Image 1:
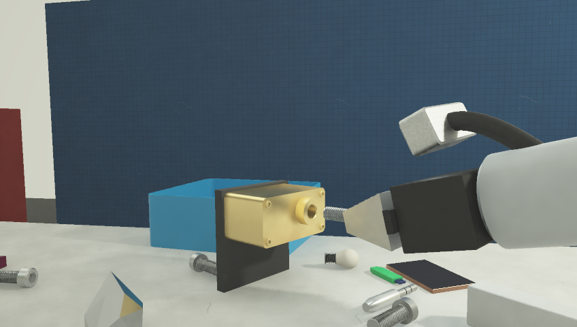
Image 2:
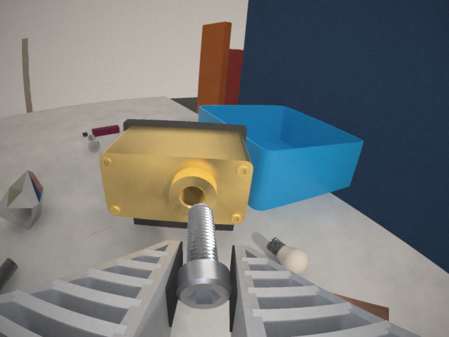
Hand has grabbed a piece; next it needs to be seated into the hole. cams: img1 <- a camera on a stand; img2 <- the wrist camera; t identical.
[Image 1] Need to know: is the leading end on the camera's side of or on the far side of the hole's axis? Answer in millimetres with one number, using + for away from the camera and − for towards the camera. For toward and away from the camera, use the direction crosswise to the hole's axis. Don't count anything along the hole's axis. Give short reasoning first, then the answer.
Image 1: leading end at (326, 212), hole at (312, 211)
Image 2: leading end at (200, 212), hole at (192, 197)
Let g be the gap along the axis, d the offset away from image 1's camera, and s the offset downward in image 1
s ≈ -1.0 mm
In image 1 it looks 12.4 mm out along the axis: 0.79 g + 0.61 d = 12.4
In image 2 it looks 4.5 mm across the axis (right is positive): 0.99 d - 0.16 s = 4.5
Solving: g = 12.3 mm, d = 4.4 mm
Answer: 4.4

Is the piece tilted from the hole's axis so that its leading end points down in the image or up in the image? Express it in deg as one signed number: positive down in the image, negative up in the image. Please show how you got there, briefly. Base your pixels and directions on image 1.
Leading end at (326, 212)
10 mm back along its center line: (335, 214)
If it were straight, that would be at (335, 214)
The difference has a component of 0.2 px up in the image
At about 1.15 px/mm, that's 0.2 / 1.15 = 0.2 mm
Its rear end leans asin(0.2 / 10) = 1° that way, so its leading end points down in the image
Answer: 1

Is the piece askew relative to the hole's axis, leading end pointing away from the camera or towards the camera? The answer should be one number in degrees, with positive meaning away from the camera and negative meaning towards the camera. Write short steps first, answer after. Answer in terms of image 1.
Leading end at (326, 212)
10 mm back along its center line: (335, 214)
If it were straight, that would be at (335, 214)
The difference has a component of 0.4 px away from the camera
At about 0.66 px/mm, that's 0.4 / 0.66 = 0.6 mm
Its rear end leans asin(0.6 / 10) = 3° that way, so its leading end points towards the camera
Answer: -3

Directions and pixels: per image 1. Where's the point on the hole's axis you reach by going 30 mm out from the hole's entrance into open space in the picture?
(339, 216)

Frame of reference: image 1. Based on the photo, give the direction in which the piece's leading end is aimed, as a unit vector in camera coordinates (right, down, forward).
[-0.79, -0.05, 0.61]

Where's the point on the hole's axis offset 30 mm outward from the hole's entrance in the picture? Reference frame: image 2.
(187, 237)

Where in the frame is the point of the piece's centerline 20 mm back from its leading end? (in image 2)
(201, 242)

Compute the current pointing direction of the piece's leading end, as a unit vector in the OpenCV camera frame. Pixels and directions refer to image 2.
[-0.10, -0.45, 0.89]

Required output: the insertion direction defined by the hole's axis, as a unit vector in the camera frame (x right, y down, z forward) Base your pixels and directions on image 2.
[-0.04, -0.45, 0.89]

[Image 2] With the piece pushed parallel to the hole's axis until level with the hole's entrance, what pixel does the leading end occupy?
(201, 198)

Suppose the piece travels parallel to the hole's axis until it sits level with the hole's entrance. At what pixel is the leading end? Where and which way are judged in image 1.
(315, 211)
